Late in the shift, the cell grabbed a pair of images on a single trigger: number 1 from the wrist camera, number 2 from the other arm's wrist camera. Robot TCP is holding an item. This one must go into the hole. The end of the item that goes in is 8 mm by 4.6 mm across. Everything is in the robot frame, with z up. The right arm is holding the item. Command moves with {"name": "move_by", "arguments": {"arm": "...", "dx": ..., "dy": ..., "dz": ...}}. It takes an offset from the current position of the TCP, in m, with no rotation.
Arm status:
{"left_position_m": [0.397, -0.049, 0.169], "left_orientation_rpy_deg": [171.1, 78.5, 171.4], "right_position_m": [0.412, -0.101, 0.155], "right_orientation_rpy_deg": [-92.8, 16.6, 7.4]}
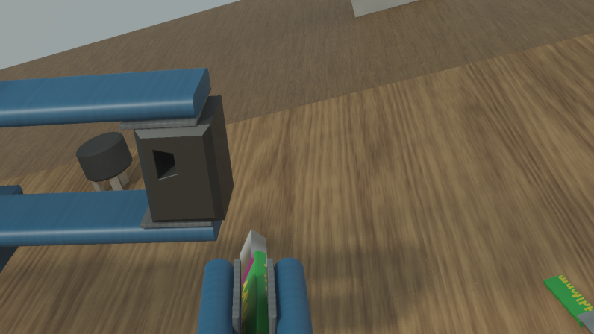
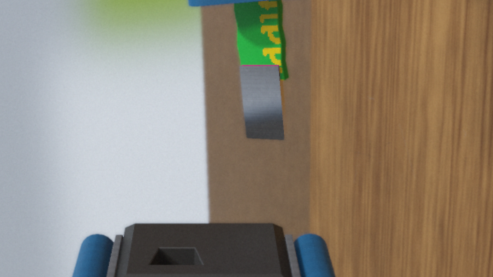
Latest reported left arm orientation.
[171.1, 78.5, 171.4]
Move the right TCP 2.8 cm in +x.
{"name": "move_by", "arguments": {"arm": "right", "dx": 0.028, "dy": 0.000, "dz": 0.000}}
